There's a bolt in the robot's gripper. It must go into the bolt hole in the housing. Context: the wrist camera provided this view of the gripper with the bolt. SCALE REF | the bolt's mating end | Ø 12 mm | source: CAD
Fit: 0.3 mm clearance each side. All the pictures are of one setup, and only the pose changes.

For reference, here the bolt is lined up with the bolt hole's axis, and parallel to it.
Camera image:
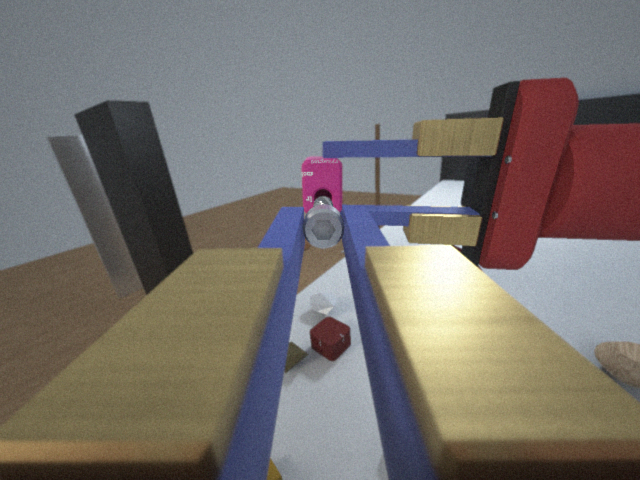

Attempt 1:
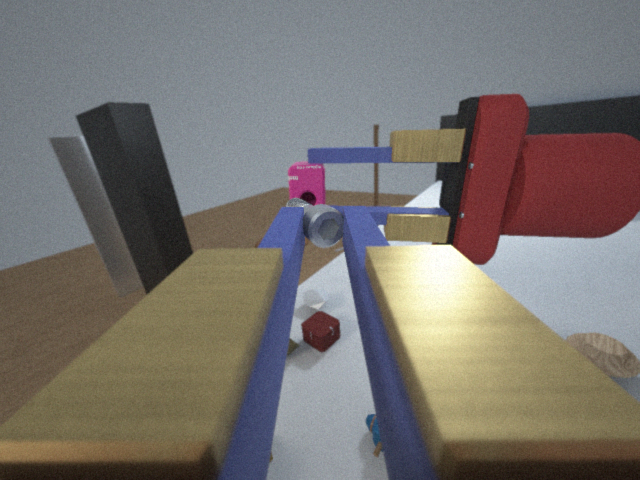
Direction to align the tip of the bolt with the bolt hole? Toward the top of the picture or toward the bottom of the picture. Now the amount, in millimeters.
5.0 mm down
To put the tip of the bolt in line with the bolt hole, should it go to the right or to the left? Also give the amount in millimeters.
5.4 mm right
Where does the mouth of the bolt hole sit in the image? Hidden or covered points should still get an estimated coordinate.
(307, 200)

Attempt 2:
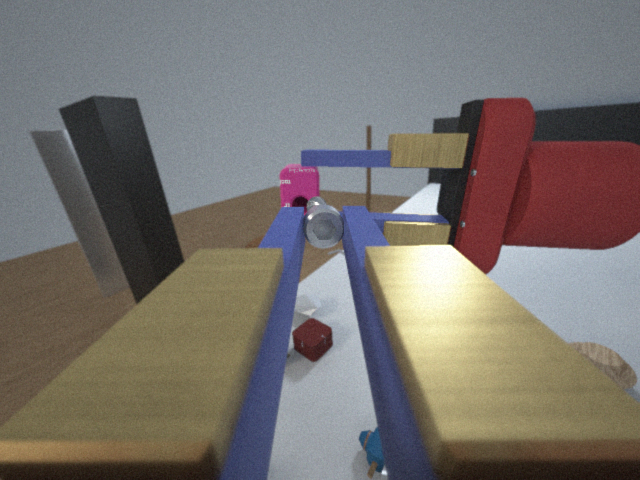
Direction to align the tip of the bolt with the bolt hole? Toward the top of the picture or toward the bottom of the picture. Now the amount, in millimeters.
5.9 mm down
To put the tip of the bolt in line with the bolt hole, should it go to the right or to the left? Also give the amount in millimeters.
10.8 mm left
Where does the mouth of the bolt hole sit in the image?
(300, 206)

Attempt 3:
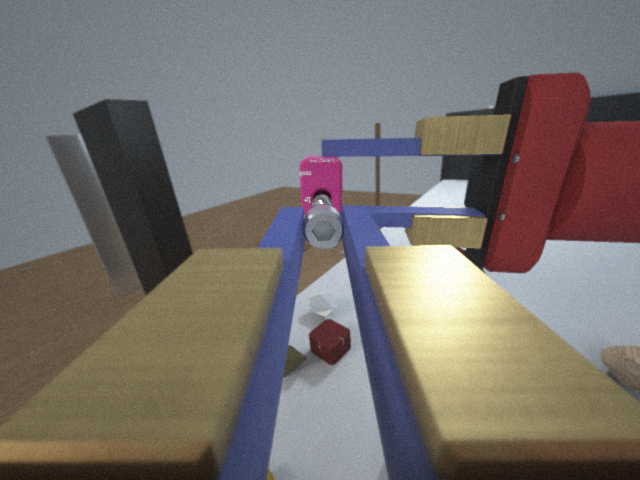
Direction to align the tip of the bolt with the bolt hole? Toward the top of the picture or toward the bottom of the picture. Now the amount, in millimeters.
0.0 mm
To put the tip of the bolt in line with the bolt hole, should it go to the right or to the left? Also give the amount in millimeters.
0.1 mm right
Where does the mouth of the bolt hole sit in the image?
(322, 199)

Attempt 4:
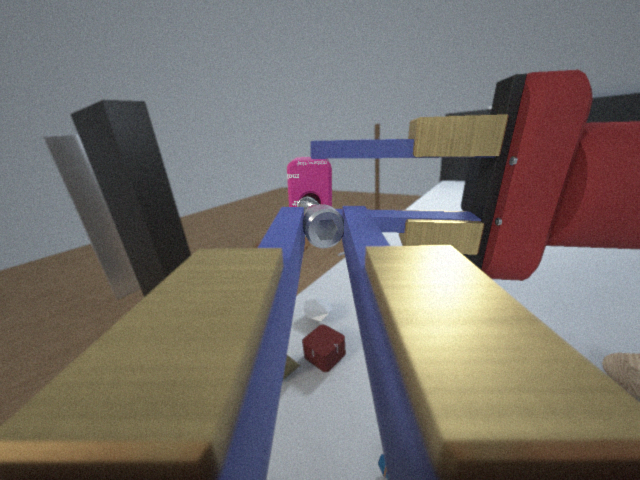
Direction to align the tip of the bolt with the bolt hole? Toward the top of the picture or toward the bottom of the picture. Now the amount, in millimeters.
0.5 mm up
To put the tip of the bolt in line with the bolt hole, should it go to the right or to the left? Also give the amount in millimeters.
2.1 mm right
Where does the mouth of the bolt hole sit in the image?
(310, 203)

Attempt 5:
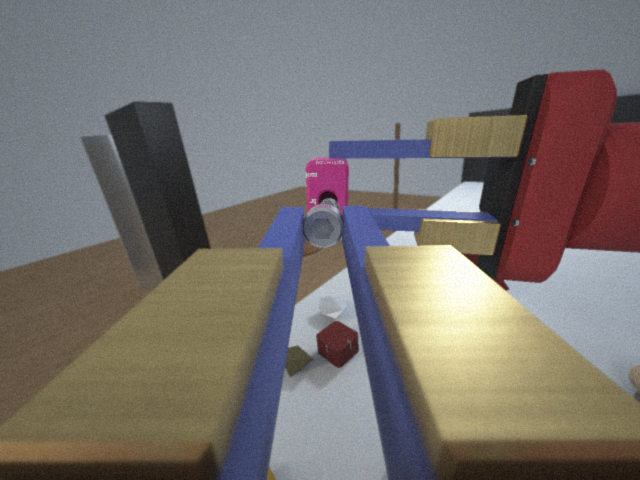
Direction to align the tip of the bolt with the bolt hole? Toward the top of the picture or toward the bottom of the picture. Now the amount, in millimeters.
1.3 mm up
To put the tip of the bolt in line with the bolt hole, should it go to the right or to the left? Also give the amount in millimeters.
1.4 mm left
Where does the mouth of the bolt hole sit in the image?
(327, 201)

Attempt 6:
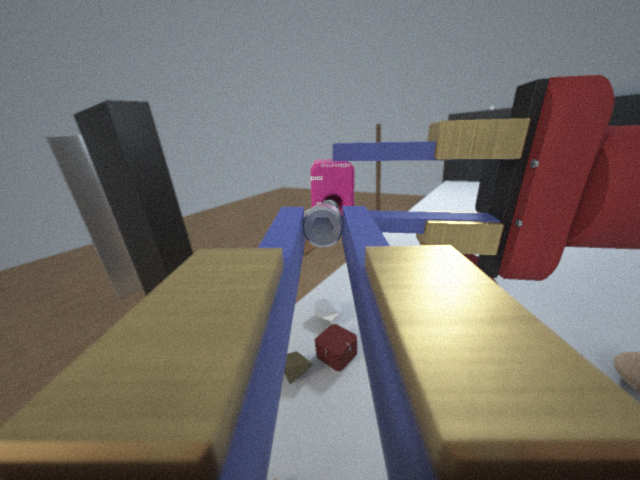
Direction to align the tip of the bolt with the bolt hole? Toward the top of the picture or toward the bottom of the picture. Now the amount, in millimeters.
1.1 mm up
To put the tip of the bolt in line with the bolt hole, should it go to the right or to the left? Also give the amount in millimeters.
2.7 mm right
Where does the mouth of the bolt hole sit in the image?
(333, 205)

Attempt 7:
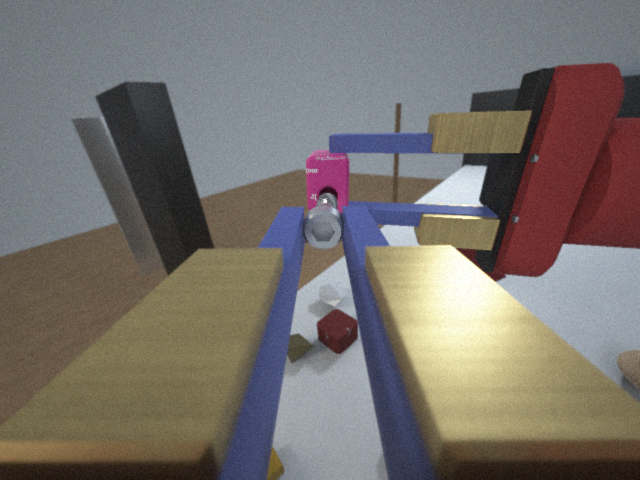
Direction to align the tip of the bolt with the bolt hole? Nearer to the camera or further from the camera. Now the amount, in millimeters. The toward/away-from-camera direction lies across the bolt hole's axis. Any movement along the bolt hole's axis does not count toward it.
0.1 mm further
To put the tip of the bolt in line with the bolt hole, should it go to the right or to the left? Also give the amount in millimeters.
0.0 mm
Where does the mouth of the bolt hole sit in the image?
(328, 197)
